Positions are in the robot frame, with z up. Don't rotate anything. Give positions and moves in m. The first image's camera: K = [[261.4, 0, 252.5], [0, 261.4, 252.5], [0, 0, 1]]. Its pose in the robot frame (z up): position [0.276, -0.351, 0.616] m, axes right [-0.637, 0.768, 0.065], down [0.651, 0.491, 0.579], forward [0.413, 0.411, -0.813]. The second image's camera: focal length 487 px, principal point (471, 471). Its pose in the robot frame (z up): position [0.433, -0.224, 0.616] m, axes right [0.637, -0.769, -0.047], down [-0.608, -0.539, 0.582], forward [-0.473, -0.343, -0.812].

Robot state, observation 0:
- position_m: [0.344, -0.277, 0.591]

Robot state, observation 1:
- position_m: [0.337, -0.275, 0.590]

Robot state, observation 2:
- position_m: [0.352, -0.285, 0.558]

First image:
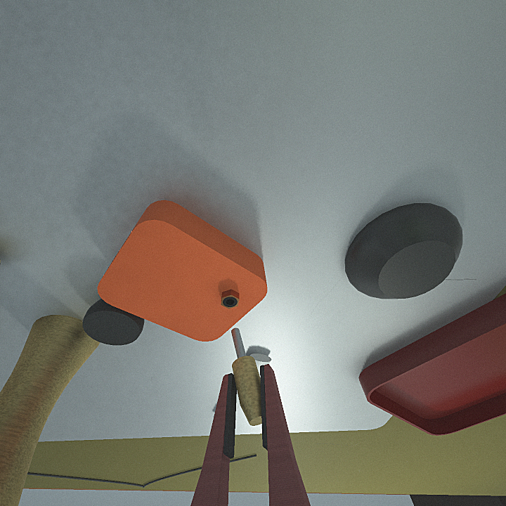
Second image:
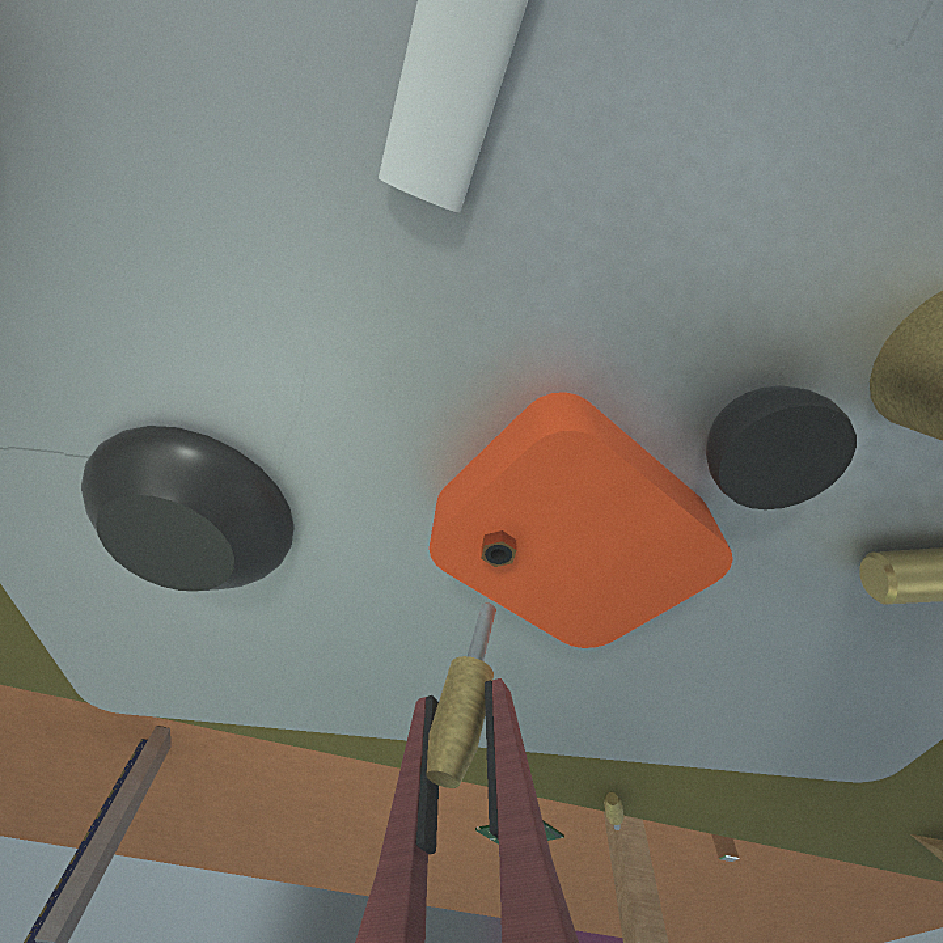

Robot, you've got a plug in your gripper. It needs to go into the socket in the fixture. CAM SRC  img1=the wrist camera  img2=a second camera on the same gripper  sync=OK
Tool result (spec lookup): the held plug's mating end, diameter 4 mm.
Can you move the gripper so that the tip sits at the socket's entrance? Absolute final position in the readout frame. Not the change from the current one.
[0.354, -0.287, 0.540]
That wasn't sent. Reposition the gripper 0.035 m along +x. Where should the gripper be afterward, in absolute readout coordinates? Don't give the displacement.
[0.387, -0.285, 0.558]
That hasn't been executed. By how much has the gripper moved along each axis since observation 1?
[0.015, -0.010, -0.032]
